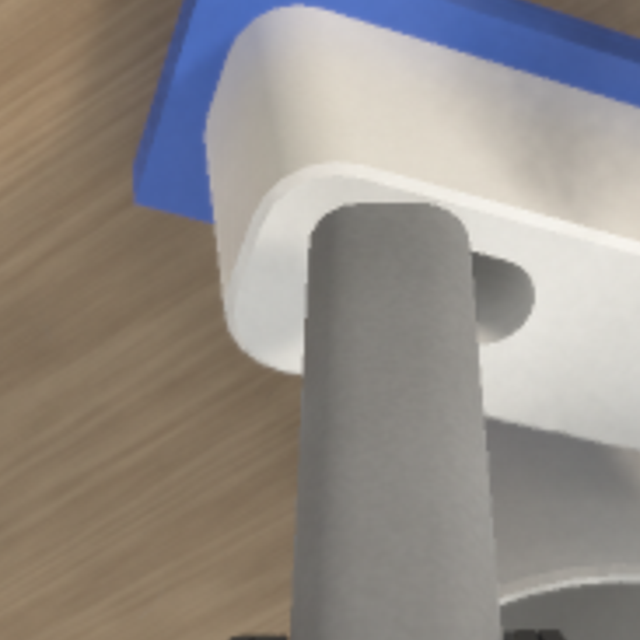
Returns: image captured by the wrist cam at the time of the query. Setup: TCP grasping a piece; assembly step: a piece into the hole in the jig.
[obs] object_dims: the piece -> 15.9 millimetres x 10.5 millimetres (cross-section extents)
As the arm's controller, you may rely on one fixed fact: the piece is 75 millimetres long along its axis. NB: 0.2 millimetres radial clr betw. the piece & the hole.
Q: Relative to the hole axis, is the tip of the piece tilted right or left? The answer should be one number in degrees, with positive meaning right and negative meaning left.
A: 8
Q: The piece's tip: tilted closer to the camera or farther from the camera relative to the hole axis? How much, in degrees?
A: Closer, 2°
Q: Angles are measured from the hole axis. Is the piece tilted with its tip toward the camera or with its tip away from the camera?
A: It's tilted 2° with its tip toward the camera.
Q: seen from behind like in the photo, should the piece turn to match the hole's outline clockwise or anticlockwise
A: clockwise
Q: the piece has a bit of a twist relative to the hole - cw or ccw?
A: ccw
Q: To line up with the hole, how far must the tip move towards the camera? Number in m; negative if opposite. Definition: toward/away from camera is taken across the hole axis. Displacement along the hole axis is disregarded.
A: -0.0127
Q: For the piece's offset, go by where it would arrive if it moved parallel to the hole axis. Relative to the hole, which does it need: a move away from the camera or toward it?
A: away
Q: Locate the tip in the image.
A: (389, 248)
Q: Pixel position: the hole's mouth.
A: (462, 296)
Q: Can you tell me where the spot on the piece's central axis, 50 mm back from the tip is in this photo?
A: (395, 629)
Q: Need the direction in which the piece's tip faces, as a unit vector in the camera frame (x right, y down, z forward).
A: [-0.03, -0.68, 0.73]
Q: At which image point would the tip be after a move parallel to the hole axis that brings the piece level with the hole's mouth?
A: (379, 212)
